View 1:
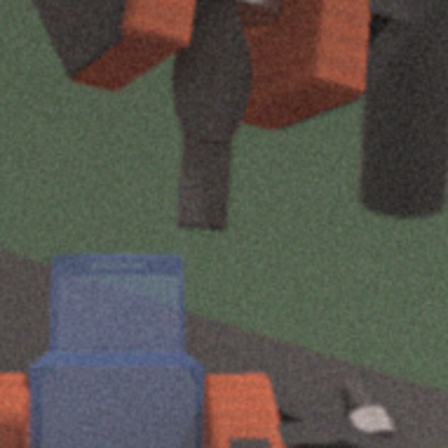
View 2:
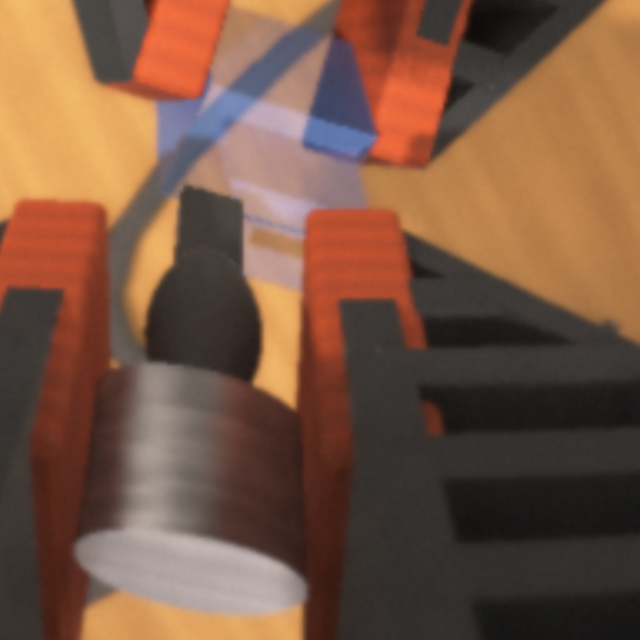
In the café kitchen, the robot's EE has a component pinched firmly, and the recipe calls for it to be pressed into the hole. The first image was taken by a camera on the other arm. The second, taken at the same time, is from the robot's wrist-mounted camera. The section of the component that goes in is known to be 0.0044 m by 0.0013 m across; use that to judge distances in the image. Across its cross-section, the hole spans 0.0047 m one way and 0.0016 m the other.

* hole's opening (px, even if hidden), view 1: x=118, y=265
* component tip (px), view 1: x=201, y=227
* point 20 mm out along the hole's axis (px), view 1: x=119, y=63
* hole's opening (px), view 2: x=279, y=244
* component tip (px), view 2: x=211, y=198
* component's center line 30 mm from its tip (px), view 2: x=195, y=518
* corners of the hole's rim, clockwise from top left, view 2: x=255, y=228, x=312, y=244, x=303, y=259, x=246, y=244
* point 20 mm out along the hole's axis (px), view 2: x=309, y=440
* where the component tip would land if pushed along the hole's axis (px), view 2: x=209, y=178
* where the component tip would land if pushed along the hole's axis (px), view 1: x=201, y=254
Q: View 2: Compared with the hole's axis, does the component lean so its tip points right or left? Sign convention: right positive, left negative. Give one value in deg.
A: 5
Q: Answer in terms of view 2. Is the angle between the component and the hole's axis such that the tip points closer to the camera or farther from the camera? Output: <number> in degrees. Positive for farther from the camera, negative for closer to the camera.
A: 3
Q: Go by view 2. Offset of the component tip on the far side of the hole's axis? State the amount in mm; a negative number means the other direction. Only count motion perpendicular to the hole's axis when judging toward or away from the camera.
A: -7.0
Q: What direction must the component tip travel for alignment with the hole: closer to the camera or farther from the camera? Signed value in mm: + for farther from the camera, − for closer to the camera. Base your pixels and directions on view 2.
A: 7.0
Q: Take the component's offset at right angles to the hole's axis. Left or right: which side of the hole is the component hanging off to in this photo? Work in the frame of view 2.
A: left
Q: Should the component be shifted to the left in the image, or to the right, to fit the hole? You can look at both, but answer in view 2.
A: It should be shifted to the right.
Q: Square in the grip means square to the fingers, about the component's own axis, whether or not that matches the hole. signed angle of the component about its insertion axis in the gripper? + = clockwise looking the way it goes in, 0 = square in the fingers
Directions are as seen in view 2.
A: +18°
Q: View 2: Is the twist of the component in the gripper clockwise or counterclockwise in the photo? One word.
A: clockwise
